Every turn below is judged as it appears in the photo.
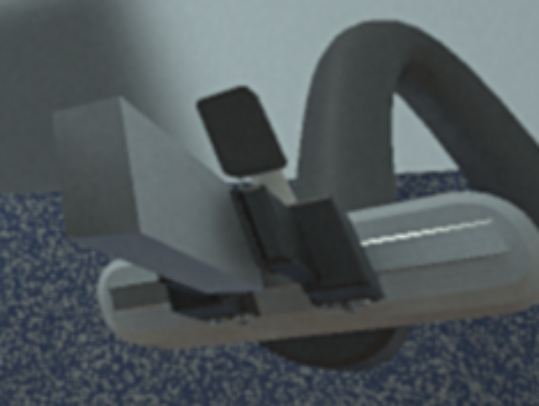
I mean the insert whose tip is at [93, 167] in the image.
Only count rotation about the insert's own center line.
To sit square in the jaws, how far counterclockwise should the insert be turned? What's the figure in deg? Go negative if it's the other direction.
7
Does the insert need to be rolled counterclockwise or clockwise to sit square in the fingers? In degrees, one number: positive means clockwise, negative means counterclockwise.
-7
